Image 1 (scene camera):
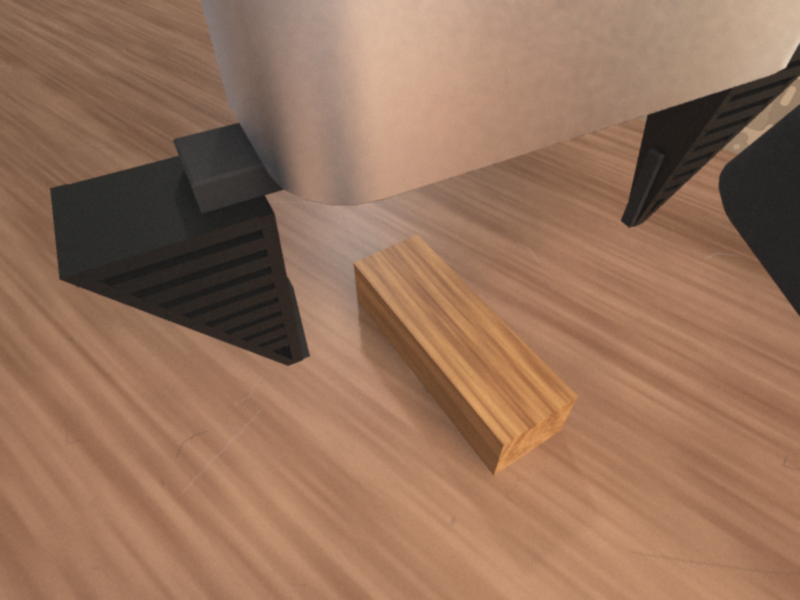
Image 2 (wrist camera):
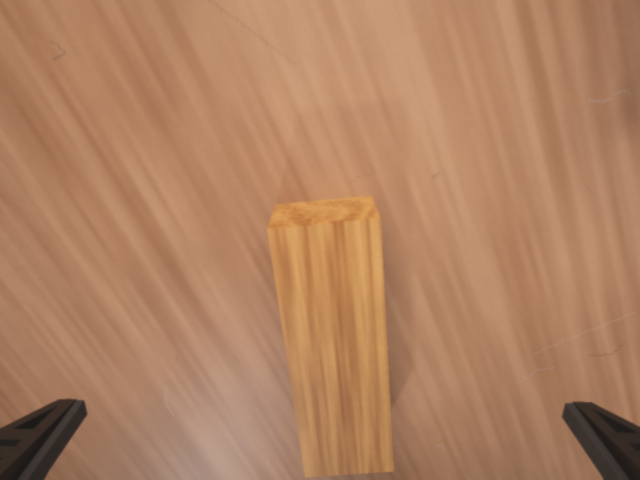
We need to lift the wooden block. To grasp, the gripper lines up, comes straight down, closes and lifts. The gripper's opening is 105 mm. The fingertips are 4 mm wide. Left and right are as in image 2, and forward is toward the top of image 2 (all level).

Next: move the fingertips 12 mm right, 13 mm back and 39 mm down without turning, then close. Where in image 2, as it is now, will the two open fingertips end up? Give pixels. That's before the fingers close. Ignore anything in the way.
(195, 350) and (530, 351)

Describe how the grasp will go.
It's held firmly, and lifts cleanly.

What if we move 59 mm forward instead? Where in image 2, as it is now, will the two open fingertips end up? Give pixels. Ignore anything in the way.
(21, 136) and (631, 136)
